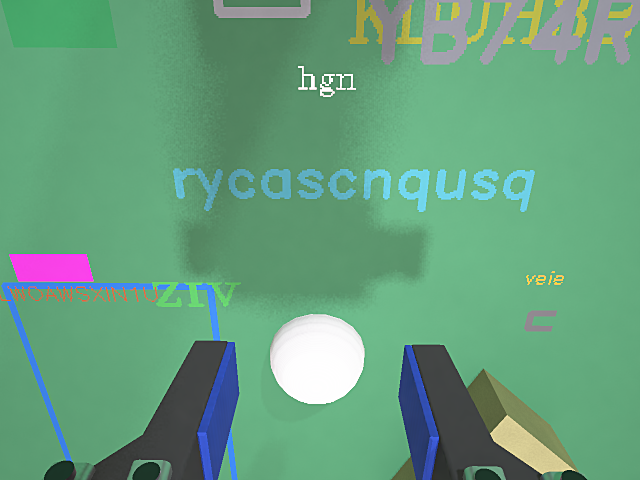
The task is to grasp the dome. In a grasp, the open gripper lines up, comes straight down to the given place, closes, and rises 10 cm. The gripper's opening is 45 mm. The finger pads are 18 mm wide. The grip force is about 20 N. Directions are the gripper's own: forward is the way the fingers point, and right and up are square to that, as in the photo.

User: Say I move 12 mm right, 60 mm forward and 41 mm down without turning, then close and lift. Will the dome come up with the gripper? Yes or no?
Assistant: No
